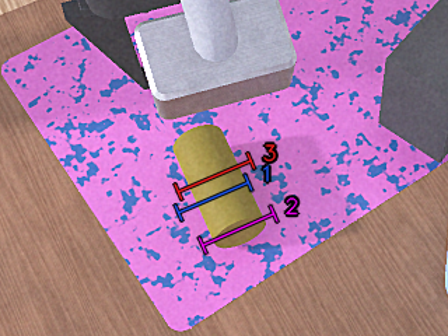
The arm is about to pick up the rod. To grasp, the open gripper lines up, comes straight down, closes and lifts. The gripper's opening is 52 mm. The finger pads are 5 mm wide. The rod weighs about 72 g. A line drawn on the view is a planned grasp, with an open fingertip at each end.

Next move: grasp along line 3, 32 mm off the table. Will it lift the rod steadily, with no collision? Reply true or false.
false
